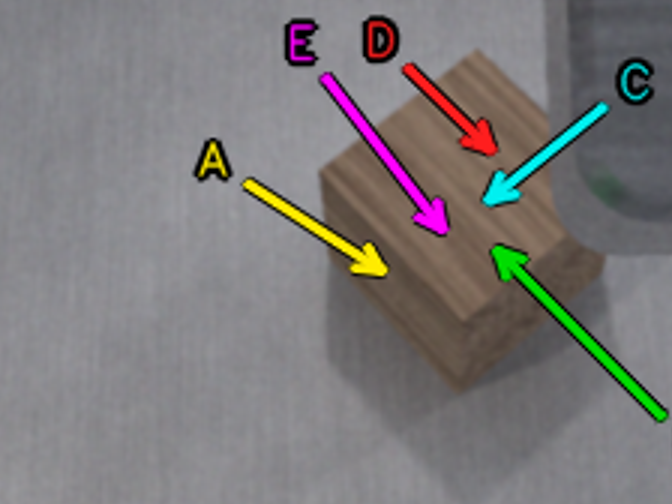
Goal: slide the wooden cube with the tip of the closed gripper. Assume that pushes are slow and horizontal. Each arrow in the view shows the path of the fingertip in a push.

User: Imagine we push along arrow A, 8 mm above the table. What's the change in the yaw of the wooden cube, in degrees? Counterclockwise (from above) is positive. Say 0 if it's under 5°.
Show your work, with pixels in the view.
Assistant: The push goes from (248, 184) to (381, 270).
In the view, it goes mostly right.
The center of mass is at (467, 224). Projected to the push's height, it's at (465, 251).
The push's line passes below the center of mass.
Pushing right, below the center of mass, turns it counterclockwise.
Answer: 29
